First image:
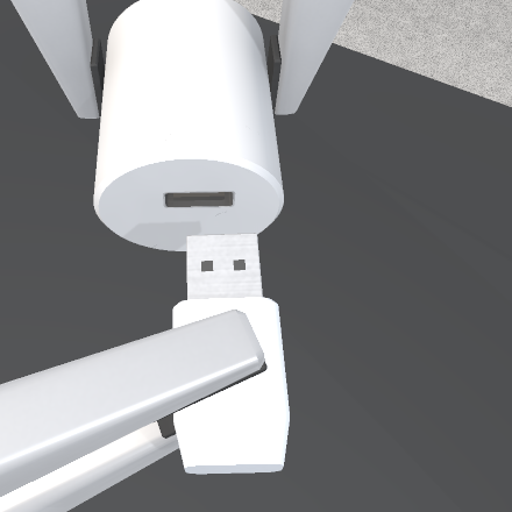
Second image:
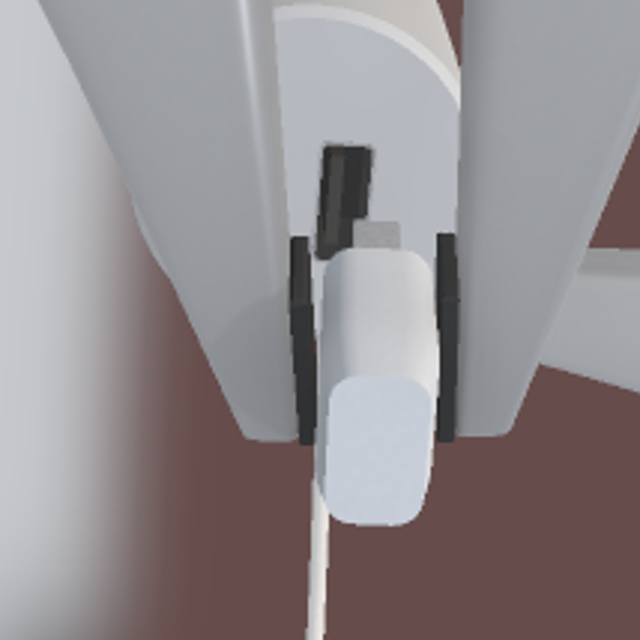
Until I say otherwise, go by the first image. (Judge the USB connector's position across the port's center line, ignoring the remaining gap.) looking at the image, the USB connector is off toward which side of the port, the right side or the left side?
the right side

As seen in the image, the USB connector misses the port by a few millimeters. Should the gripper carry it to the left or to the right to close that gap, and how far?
To the left, 3.7 mm

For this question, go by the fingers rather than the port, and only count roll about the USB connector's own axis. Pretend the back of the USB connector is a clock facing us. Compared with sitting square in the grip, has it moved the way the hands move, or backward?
It has moved the way the hands move, 4.3°.

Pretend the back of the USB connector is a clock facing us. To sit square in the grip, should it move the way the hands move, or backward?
It should move backward, 4.3°.

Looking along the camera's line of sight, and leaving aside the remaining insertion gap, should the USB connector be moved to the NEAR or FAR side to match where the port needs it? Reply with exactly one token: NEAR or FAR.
FAR

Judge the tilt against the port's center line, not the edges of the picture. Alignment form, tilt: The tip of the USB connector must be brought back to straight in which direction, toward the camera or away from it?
The tip must be brought back 2.4° away from the camera.

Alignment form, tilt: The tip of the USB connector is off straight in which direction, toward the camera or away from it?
The tip is off straight by 2.4° toward the camera.

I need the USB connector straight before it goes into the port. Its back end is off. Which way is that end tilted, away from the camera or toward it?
Away from the camera.
